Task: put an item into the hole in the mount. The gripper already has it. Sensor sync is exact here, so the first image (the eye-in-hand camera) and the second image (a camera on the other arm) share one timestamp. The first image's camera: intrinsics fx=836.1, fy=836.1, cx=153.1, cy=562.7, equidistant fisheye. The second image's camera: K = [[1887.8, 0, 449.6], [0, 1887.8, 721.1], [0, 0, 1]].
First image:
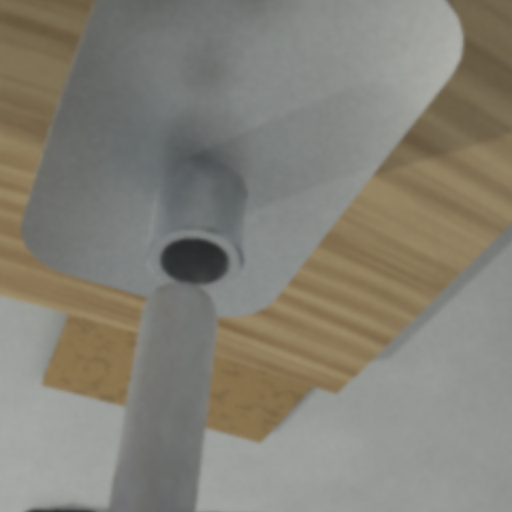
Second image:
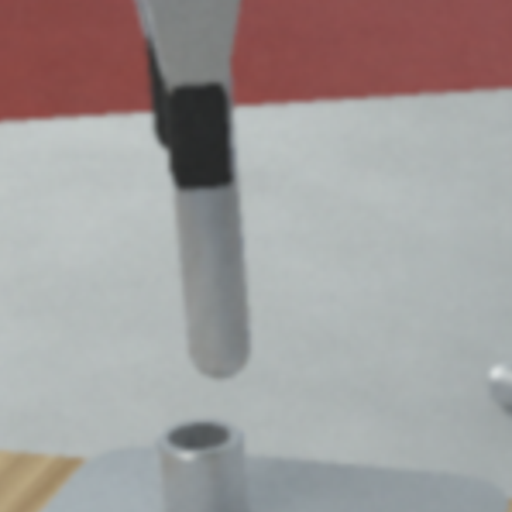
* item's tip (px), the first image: [183, 291]
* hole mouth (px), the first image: [194, 262]
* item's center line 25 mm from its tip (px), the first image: [156, 480]
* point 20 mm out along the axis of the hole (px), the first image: [181, 392]
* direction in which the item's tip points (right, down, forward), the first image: [0.13, -0.92, 0.37]
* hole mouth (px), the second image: [199, 436]
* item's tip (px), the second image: [221, 376]
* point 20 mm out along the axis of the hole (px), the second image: [187, 297]
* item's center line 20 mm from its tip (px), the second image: [209, 231]
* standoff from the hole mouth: 8.3 mm
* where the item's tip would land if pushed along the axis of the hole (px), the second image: [226, 432]
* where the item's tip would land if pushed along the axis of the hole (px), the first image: [188, 241]

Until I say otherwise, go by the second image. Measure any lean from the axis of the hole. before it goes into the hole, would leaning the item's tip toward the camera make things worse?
yes

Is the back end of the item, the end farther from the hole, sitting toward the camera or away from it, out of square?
Away from it

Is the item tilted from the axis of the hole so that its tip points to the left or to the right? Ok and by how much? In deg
right, 0.3°

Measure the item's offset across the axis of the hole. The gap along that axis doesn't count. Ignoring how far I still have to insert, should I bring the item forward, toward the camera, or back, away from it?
I should bring it forward.

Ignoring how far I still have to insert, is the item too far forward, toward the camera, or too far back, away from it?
It's too far back.

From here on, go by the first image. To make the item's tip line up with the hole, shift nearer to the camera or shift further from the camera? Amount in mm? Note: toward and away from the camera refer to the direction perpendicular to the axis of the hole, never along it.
further, 3.7 mm

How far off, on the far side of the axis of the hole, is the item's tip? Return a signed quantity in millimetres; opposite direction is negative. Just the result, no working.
-3.7
